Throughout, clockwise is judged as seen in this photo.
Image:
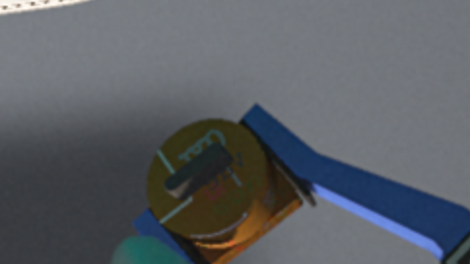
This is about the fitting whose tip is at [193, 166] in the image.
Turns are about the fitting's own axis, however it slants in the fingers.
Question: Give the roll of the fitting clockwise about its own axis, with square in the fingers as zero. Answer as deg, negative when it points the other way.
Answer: 7
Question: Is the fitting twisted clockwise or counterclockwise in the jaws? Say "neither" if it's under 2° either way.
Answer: Clockwise
